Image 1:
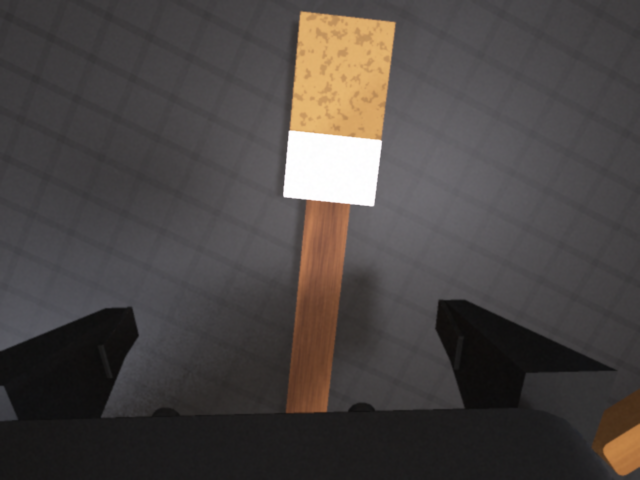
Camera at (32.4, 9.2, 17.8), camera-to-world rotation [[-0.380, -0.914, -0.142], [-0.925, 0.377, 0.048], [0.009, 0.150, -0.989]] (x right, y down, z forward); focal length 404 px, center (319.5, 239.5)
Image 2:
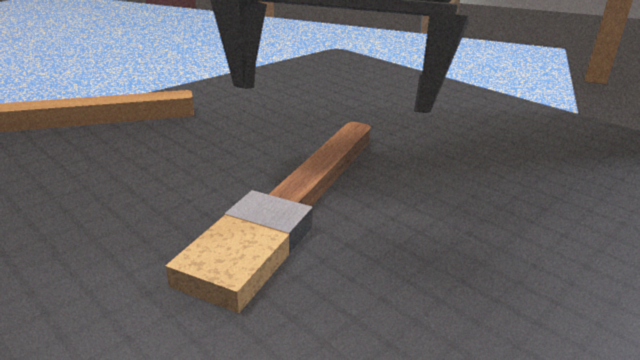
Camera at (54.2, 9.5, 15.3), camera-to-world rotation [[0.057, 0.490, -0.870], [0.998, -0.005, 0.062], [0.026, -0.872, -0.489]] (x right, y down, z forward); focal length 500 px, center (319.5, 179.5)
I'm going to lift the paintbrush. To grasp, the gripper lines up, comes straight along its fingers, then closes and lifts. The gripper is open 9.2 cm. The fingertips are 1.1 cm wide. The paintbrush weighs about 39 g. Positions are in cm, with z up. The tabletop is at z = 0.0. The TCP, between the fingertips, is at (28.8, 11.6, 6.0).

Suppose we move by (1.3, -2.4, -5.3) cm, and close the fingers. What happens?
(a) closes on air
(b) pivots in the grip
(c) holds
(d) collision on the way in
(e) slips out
c

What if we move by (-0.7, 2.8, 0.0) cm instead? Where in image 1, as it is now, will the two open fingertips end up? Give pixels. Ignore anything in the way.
(63, 373) and (358, 365)
